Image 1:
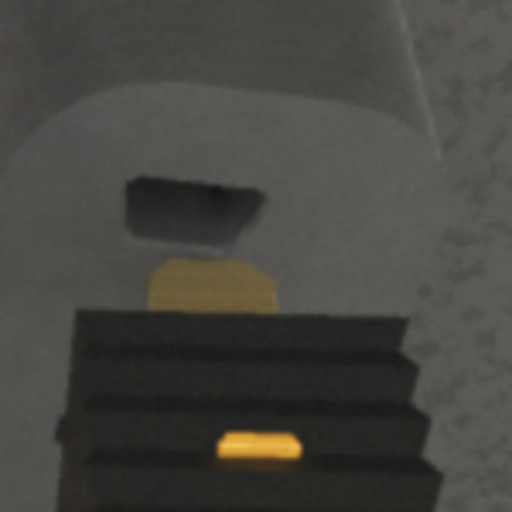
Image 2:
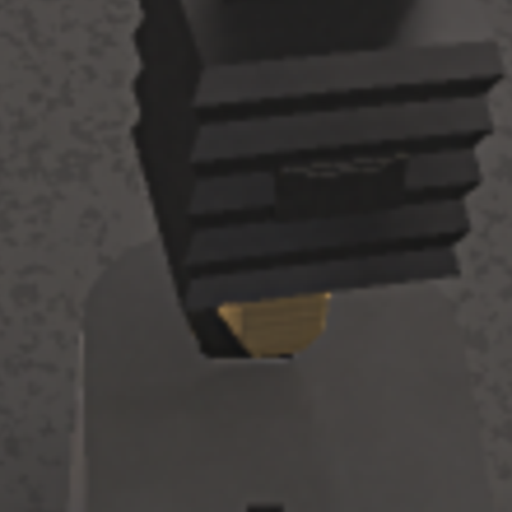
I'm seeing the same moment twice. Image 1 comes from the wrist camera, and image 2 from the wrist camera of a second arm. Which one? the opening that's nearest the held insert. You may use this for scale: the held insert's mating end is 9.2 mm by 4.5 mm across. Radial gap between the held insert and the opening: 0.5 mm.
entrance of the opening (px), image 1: (188, 217)
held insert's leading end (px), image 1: (204, 277)
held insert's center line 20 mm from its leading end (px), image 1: (224, 459)
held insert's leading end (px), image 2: (274, 341)
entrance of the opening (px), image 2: (247, 329)
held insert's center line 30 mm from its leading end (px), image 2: (305, 71)
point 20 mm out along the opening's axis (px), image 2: (277, 175)
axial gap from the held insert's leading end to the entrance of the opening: 0.26 cm
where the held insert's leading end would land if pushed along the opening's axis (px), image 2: (270, 359)
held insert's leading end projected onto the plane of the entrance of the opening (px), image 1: (200, 253)
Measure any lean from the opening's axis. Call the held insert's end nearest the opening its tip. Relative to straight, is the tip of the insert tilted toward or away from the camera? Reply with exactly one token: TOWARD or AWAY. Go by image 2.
TOWARD
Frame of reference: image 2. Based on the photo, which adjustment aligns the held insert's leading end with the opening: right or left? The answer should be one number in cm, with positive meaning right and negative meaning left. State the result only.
-0.25
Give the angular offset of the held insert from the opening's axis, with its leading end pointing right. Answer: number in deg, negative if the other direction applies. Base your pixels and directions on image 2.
4
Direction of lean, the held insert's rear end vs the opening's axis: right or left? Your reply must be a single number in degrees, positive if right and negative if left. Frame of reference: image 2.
-4
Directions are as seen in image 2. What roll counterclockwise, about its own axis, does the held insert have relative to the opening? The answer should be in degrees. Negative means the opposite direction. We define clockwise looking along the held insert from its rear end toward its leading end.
8
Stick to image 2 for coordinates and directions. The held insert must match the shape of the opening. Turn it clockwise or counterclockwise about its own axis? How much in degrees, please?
clockwise, 8°
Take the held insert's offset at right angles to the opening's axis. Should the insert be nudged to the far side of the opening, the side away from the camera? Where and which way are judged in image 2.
Yes
